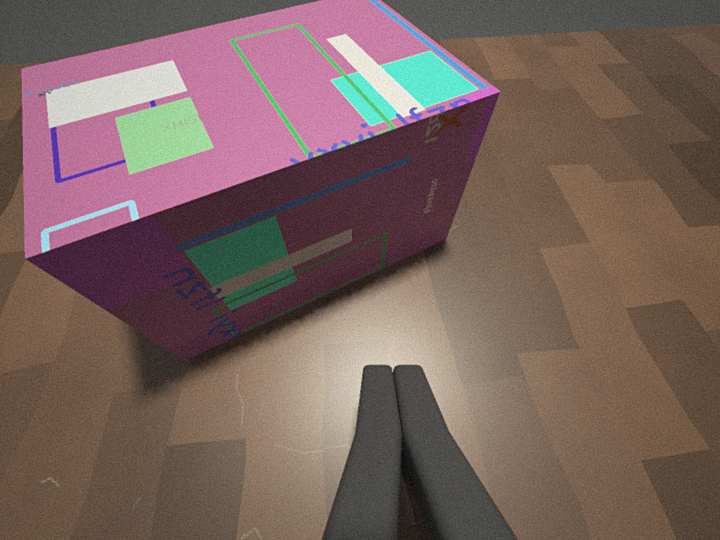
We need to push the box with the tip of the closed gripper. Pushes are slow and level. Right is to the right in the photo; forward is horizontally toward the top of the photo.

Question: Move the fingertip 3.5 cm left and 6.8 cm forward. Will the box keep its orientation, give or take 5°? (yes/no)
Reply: yes
